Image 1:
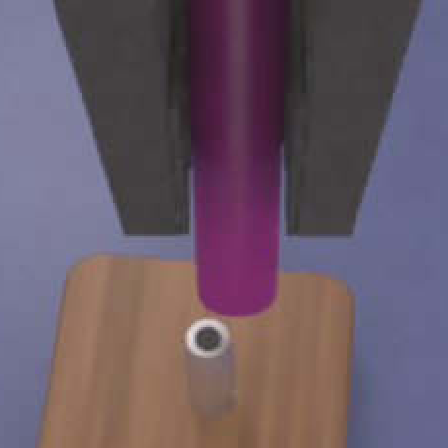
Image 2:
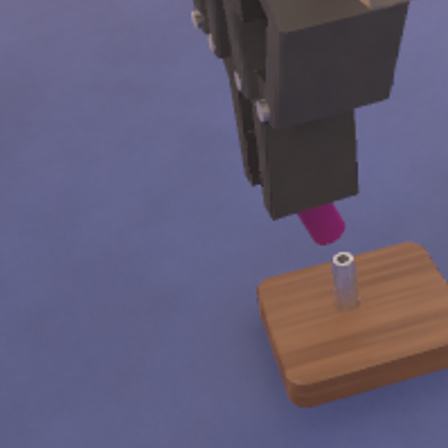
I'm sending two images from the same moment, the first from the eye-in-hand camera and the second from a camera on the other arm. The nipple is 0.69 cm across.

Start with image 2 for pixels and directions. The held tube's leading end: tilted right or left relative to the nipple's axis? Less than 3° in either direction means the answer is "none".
Right

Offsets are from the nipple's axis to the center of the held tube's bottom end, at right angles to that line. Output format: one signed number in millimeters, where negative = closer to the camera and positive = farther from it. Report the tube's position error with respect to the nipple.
3

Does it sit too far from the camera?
Yes.

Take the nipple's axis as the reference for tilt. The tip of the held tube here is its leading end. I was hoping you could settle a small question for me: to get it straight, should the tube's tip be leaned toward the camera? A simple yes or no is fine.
Yes

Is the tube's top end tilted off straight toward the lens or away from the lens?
Toward the lens, 6.5 degrees.
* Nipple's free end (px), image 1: (208, 338)
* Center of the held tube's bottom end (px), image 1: (236, 293)
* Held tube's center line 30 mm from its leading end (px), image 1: (237, 10)
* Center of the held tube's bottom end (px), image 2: (329, 231)
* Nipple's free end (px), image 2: (342, 258)
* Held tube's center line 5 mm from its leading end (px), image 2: (321, 219)
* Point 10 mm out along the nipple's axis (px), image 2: (340, 228)
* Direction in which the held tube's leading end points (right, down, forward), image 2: [0.39, 0.74, 0.55]
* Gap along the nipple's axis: 7 mm
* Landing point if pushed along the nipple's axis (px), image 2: (331, 253)
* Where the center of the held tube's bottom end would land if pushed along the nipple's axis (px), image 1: (236, 326)

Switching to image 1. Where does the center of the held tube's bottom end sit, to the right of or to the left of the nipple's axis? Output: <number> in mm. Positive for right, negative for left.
4
